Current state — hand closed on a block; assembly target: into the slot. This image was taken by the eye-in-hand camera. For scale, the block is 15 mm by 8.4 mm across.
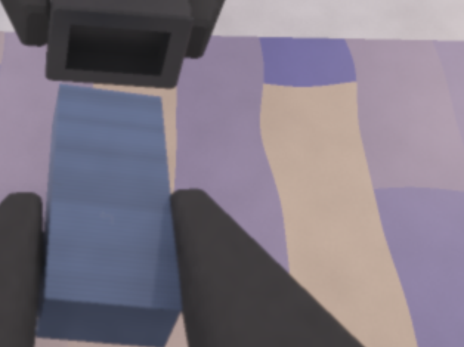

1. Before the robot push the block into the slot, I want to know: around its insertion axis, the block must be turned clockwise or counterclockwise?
Counterclockwise
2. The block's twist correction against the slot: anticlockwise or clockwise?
The twist correction is anticlockwise.
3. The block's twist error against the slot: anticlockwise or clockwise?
The twist error is clockwise.
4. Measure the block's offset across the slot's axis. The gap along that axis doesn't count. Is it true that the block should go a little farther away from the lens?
No
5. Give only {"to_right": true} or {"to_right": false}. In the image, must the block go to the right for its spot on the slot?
{"to_right": true}
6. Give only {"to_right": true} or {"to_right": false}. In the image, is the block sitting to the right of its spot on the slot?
{"to_right": false}
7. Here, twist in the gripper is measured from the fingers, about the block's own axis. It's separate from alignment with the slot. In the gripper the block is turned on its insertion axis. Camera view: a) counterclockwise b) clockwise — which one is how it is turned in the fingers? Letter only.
b
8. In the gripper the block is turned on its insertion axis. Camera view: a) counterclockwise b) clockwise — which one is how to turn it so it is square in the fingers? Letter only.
a
